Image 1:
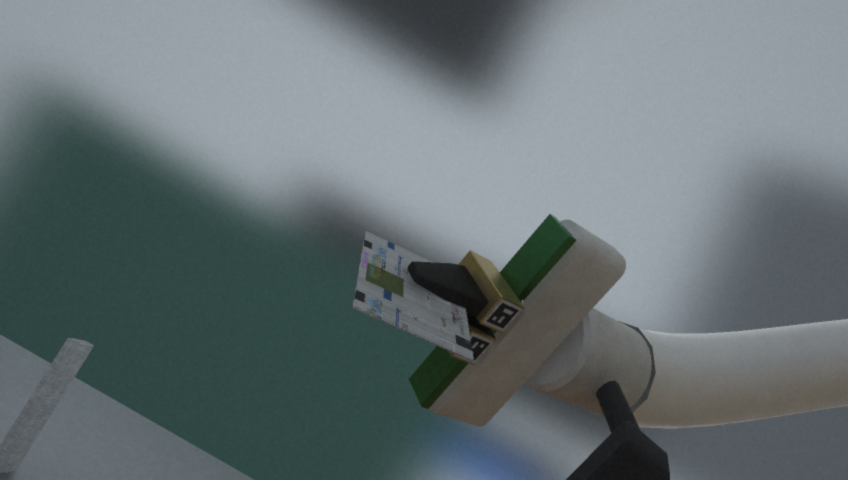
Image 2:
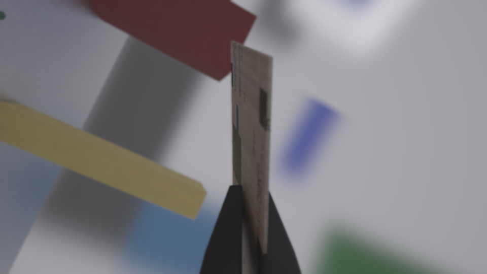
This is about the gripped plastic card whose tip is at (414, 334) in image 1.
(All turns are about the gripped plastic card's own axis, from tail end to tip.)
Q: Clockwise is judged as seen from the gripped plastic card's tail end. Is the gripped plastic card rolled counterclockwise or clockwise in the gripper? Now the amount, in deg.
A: 10 degrees clockwise
